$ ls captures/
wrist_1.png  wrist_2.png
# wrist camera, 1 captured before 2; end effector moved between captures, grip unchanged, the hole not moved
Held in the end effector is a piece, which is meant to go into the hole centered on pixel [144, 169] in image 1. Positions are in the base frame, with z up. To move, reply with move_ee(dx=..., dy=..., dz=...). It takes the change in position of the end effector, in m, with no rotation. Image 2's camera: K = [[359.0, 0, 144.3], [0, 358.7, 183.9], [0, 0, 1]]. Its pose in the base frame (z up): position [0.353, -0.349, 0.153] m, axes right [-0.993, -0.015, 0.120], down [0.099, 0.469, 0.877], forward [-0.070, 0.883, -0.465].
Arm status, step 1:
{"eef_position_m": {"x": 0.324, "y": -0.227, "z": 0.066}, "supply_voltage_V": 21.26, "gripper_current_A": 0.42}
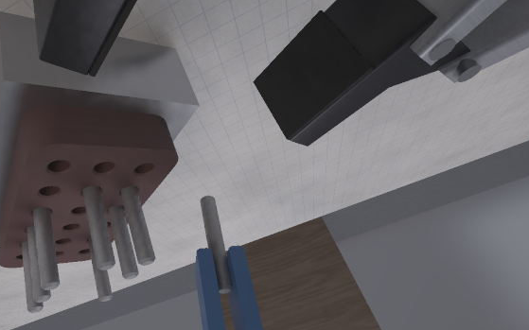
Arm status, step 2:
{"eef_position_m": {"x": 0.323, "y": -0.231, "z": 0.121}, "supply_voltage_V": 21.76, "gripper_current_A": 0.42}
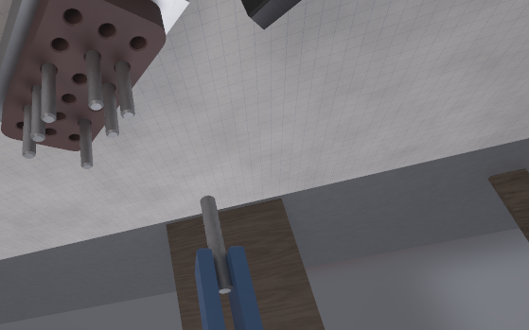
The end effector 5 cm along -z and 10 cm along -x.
move_ee(dx=-0.100, dy=0.000, dz=-0.050)
